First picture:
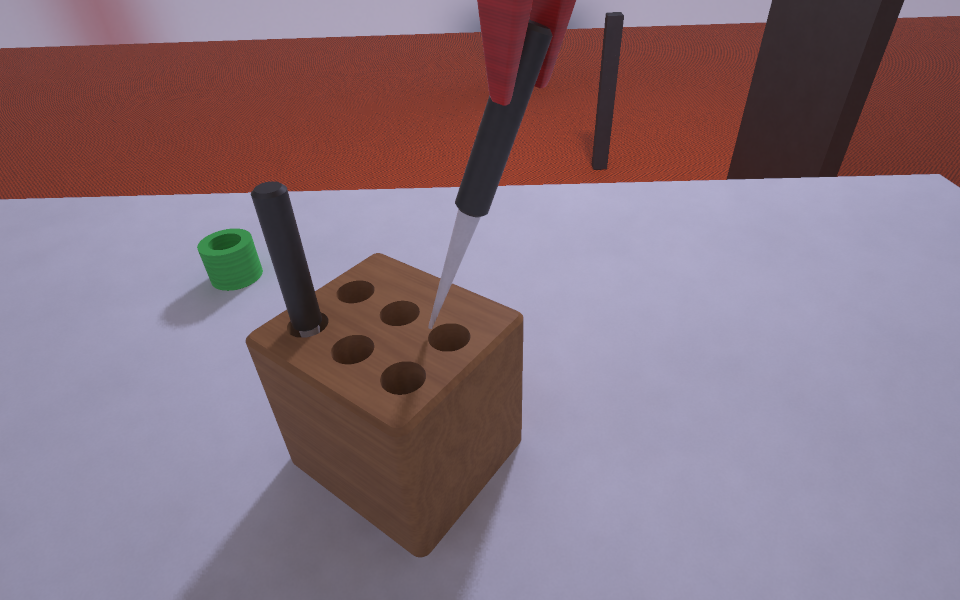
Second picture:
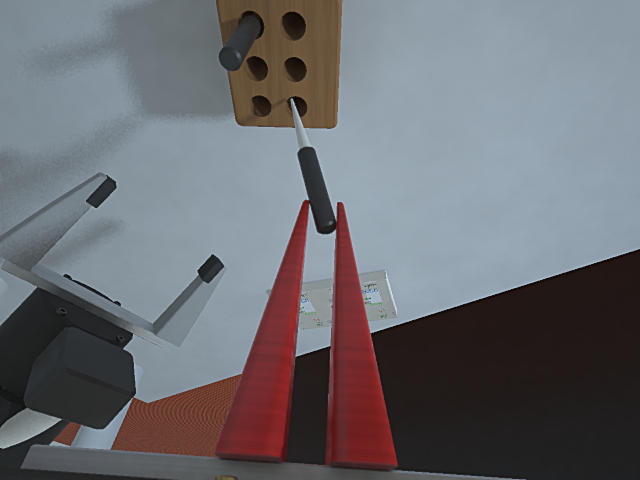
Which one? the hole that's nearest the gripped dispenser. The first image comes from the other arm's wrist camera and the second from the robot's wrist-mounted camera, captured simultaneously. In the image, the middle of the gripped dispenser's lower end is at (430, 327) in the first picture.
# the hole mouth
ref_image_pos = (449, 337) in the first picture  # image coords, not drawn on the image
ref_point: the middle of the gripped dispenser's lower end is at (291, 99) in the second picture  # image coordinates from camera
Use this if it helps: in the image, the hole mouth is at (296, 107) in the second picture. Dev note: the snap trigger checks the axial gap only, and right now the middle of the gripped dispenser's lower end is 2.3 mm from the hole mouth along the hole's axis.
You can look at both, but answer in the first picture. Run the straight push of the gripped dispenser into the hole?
Not yet. Tilt the gripped dispenser's rear end 20° to the left, pivoting on its tip. Shift the gripped dispenser 5.0 mm to the right and 2.1 mm nearer to the camera. Then guide it straight in.
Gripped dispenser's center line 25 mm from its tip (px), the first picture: (455, 252)
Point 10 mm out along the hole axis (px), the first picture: (446, 309)
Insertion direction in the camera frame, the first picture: [0.03, 0.80, 0.60]
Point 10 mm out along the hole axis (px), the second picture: (294, 116)
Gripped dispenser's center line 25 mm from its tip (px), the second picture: (300, 133)
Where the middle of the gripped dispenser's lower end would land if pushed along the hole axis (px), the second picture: (292, 97)
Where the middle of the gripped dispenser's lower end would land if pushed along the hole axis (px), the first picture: (430, 333)
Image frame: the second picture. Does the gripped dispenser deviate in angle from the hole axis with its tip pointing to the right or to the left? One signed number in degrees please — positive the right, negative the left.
-18
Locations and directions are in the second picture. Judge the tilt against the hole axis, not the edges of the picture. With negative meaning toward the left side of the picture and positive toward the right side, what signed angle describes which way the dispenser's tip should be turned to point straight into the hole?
+18°
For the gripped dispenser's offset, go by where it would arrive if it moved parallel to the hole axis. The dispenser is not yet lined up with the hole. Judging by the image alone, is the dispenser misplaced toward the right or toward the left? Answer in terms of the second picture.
Toward the left
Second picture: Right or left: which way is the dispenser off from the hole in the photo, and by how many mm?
Left, 3.2 mm
